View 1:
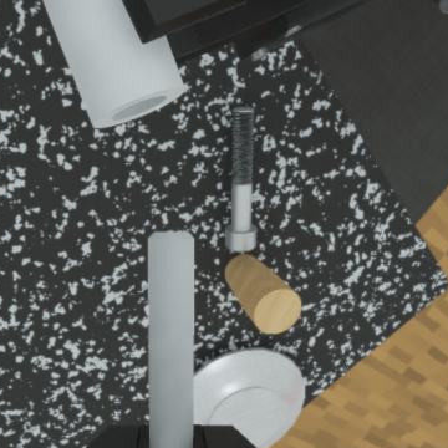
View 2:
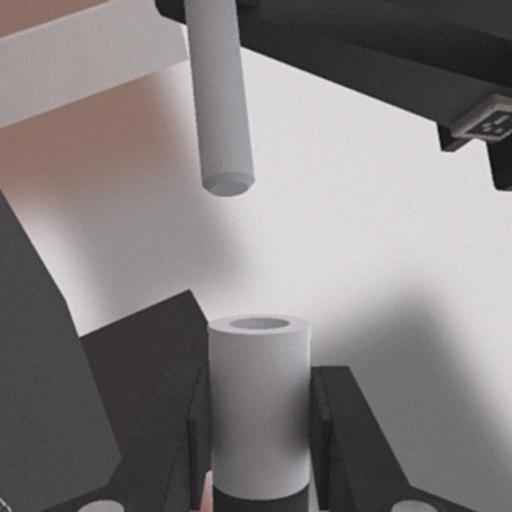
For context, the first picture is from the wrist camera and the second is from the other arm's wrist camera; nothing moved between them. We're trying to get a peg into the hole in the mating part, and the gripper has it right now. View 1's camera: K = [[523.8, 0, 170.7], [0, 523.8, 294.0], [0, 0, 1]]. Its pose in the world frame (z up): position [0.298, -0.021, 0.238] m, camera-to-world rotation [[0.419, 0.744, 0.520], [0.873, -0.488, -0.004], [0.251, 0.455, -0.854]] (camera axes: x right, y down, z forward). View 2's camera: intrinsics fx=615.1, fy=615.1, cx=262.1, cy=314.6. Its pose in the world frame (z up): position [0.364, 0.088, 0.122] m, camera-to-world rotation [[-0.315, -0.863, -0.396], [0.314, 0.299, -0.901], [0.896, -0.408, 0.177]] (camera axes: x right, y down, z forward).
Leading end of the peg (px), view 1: [171, 232]
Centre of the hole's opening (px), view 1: [139, 108]
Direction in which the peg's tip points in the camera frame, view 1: [0.00, -0.99, -0.14]
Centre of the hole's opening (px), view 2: [259, 323]
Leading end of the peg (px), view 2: [229, 189]
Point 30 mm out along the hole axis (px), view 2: [257, 147]
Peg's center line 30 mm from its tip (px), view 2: [212, 32]
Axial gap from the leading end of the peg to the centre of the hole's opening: 23.2 mm
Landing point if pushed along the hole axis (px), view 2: [231, 322]
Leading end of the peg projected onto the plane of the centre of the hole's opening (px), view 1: [127, 117]
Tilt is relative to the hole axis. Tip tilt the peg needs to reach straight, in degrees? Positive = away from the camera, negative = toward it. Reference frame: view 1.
-3°
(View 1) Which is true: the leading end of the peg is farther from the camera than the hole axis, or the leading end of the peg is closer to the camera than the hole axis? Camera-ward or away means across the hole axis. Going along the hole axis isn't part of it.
Farther
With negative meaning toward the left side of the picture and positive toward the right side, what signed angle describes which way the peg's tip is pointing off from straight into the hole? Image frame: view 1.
+21°
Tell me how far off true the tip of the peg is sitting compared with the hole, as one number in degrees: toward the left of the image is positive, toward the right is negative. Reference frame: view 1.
-21°
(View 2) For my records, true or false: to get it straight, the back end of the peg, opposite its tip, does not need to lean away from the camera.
True
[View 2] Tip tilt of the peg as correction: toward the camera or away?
As correction, the tip should be tilted 21° away from the camera.
